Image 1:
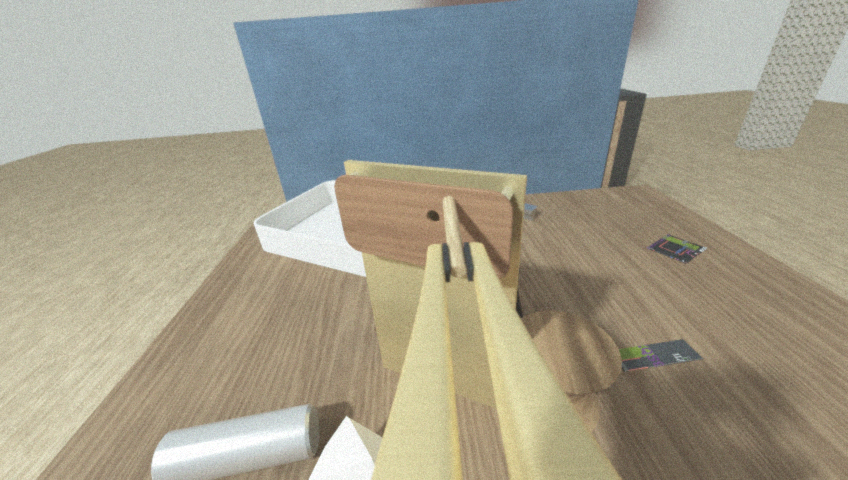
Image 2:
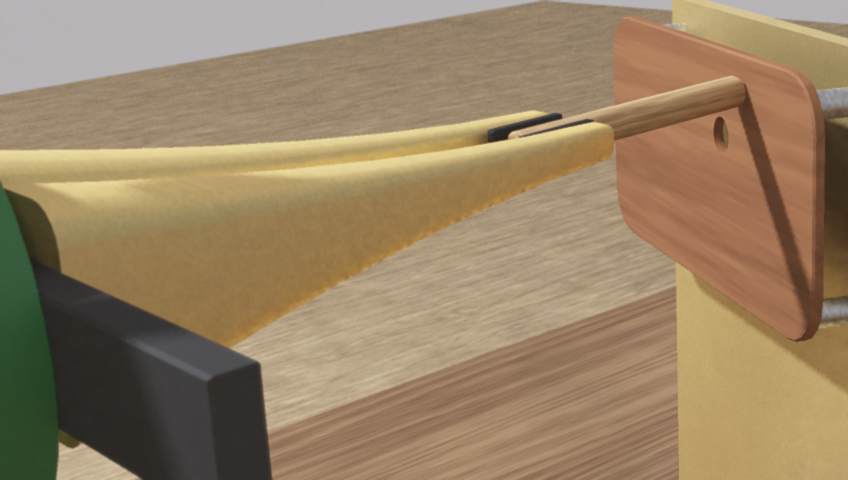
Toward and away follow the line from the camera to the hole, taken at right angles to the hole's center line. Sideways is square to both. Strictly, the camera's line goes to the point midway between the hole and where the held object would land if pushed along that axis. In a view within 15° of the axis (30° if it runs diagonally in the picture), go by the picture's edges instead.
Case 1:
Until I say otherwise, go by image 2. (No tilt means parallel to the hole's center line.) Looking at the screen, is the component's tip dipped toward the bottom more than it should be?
No

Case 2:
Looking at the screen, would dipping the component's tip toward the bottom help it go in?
Yes

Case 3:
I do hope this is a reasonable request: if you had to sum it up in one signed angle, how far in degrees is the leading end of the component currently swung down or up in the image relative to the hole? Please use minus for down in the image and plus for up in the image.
+7°

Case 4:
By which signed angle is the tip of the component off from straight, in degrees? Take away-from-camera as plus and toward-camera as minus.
+24°

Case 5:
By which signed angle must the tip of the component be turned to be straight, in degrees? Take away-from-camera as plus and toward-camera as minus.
-24°

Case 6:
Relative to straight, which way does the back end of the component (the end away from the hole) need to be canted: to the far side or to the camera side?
Far side

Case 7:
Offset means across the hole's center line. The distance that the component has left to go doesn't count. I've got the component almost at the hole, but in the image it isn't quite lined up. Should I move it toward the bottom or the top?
bottom

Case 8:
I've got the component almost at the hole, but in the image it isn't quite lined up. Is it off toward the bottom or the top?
top

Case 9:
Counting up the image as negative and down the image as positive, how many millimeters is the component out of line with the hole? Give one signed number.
-8 mm

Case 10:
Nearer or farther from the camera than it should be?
nearer

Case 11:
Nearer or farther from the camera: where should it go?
farther

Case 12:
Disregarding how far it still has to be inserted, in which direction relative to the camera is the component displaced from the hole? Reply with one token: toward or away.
toward
